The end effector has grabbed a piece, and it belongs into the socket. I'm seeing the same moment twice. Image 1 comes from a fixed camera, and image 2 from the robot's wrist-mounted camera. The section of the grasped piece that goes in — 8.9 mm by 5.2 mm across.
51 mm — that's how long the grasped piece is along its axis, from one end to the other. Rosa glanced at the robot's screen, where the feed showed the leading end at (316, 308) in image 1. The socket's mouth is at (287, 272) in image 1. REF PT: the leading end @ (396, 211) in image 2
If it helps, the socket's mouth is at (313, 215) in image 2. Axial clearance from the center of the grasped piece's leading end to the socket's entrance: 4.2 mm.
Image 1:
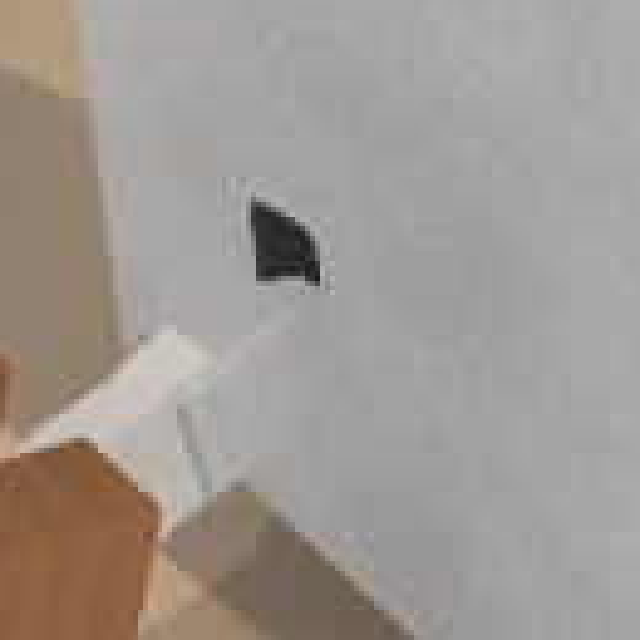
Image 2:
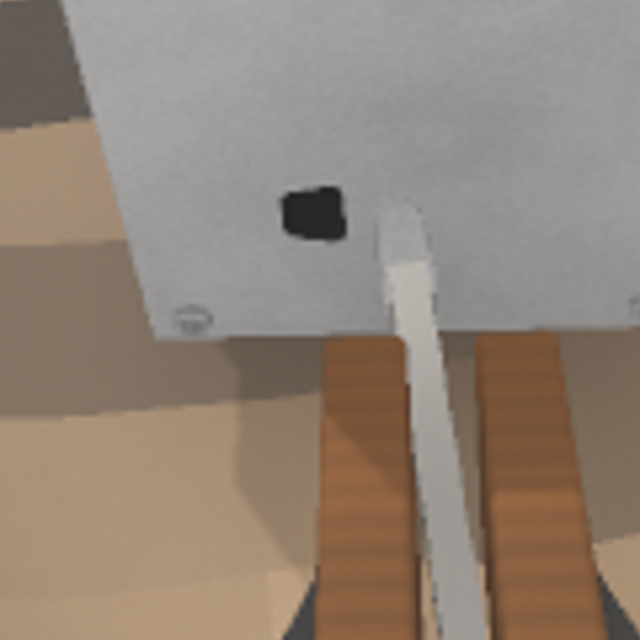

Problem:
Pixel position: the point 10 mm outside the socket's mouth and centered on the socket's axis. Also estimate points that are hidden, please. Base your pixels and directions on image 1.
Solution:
(148, 353)
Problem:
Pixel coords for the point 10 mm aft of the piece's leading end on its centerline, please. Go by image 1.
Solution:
(184, 418)
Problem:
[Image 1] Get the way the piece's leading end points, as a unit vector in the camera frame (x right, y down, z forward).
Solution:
[0.61, -0.54, 0.58]
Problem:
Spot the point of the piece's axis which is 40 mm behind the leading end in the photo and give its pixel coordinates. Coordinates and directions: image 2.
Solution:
(461, 634)
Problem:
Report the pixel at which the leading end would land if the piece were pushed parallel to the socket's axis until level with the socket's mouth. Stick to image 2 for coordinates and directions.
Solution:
(395, 177)
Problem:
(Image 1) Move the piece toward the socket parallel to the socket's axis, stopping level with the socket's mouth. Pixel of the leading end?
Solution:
(375, 273)
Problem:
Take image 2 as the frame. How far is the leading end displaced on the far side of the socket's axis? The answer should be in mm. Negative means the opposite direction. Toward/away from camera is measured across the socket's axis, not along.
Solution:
-6.9
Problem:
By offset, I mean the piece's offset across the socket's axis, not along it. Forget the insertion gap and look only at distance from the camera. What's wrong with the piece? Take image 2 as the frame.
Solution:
Too close to the camera.
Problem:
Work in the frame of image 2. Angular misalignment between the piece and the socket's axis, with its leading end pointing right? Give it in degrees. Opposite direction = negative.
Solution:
-6
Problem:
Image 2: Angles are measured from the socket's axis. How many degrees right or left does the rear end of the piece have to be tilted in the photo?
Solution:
6° left.
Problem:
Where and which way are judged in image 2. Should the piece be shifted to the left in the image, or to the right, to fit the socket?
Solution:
It should be shifted to the left.
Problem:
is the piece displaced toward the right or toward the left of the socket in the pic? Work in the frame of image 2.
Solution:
toward the right
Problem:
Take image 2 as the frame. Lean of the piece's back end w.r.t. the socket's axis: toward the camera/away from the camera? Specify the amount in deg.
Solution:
away, 7 degrees
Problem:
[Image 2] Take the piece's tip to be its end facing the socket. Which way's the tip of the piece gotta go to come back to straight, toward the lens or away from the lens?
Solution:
Away
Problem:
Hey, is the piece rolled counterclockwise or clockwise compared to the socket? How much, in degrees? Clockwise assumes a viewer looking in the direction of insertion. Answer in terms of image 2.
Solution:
0 degrees
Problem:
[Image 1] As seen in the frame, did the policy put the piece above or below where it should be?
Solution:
Below
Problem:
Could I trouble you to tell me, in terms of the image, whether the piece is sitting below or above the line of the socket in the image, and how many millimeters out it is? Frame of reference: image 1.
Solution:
Below, 2.7 mm
